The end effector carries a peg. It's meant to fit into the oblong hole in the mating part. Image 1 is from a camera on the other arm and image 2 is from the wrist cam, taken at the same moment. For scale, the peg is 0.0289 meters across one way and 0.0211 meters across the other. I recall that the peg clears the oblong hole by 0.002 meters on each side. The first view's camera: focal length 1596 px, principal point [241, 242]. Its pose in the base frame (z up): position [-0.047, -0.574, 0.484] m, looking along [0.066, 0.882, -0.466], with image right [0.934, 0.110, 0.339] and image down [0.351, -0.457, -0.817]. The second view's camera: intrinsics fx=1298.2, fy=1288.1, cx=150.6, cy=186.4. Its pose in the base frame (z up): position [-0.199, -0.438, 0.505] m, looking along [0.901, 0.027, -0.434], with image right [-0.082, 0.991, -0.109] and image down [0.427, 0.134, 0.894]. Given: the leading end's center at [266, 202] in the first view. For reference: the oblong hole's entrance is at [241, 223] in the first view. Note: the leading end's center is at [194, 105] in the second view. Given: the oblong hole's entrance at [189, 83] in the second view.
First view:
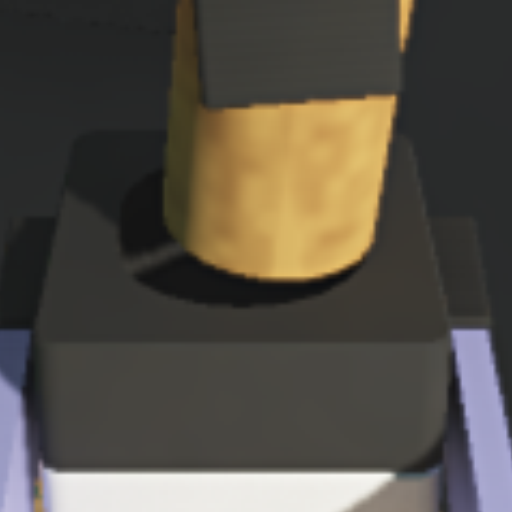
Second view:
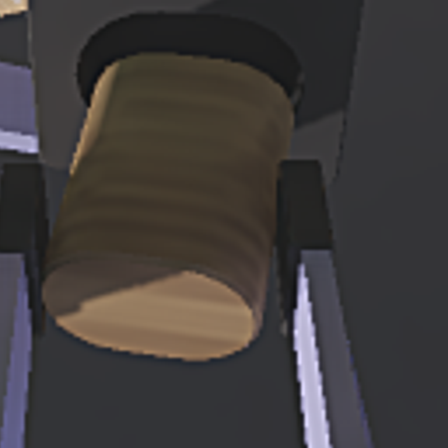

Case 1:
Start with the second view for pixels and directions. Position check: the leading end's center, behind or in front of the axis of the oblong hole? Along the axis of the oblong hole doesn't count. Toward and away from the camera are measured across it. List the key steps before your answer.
The second view: leading end at [194, 105], oblong hole at [189, 83]
The first view: leading end at [266, 202], oblong hole at [241, 223]
Let g be the gap along the axis, d the offset away from the second view's camera, and s the offset to the right in the second view
s ≈ 1.1 mm
In the second view it looks 3.1 mm out along the axis: 0.64 g + 0.77 d = 3.1
In the first view it looks 2.1 mm out along the axis: 0.88 g - 0.03 d + 0.47 s = 2.1
Solving: g = 1.9 mm, d = 2.5 mm
So: Behind
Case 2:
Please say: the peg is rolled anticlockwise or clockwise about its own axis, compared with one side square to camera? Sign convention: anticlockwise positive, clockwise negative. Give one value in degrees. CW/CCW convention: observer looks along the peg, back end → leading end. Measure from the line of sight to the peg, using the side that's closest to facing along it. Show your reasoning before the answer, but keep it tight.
Across its leading end, its midline runs from [103, 95] to [287, 116]
Square to the camera, that would run from [103, 85] to [285, 126]
So it's rolled about 9° anticlockwise
So: 9
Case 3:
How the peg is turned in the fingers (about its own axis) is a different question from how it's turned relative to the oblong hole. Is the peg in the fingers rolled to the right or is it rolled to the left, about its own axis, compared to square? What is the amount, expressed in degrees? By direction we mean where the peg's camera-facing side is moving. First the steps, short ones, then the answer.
Across its leading end, its midline runs from [103, 95] to [287, 116]
Square in the fingers, that would run from [103, 94] to [287, 117]
So it's rolled about 1° to the left
So: Left, 1°
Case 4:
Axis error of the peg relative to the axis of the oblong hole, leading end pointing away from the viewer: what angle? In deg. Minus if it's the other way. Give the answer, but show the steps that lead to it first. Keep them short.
If it were straight, the peg would be seen about 41° from end-on
It's seen about 46° from end-on
Its back end leans 46 - 41 = 5° away from the viewer, so its leading end points toward the viewer
So: -5
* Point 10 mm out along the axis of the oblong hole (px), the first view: [241, 134]
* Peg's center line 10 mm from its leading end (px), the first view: [277, 116]
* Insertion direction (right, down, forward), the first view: [0.00, 0.88, 0.48]
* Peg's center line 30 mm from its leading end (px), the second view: [156, 268]
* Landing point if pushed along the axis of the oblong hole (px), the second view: [195, 97]
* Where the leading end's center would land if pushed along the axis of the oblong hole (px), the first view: [266, 219]
